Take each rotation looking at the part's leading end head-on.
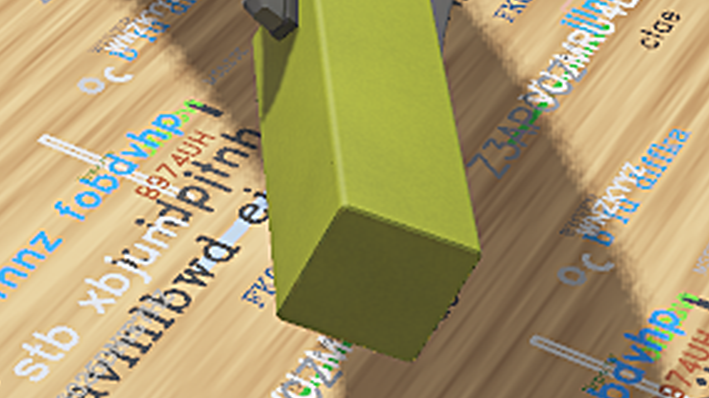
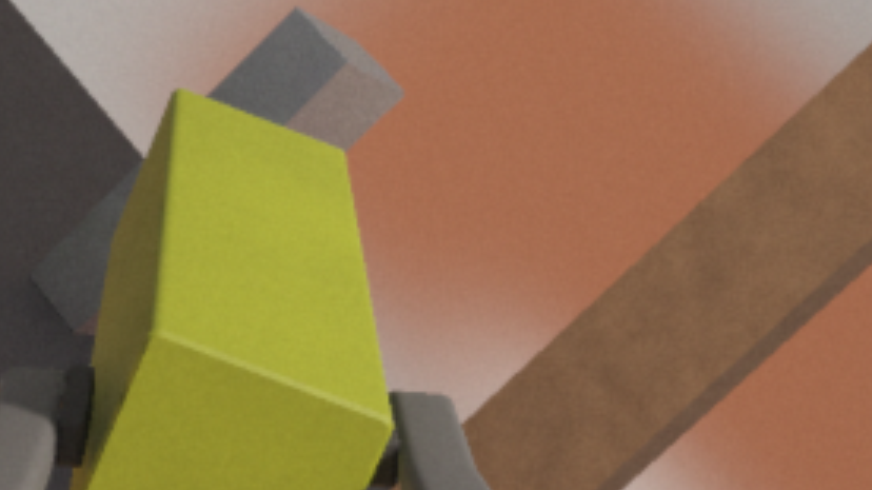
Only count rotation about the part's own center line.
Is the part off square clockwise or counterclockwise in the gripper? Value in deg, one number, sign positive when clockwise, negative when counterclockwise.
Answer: -19
